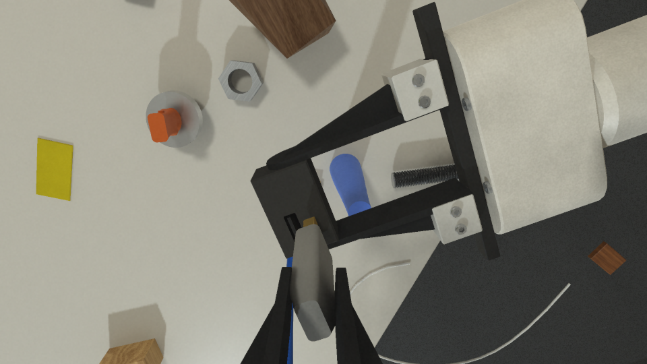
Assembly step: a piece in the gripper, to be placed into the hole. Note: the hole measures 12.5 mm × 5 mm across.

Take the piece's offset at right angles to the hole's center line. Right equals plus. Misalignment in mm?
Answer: 7.7 mm
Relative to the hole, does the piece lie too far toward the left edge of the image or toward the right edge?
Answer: It lies too far toward the right edge.
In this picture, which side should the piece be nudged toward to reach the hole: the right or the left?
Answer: It should be nudged toward the left.
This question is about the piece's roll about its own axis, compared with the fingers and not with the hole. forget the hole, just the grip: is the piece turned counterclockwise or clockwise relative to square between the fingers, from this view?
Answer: counterclockwise
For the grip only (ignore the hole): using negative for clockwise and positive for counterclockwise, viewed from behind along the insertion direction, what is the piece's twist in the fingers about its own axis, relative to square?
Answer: 22°
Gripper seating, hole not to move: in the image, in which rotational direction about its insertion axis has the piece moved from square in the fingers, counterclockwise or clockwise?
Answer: Counterclockwise
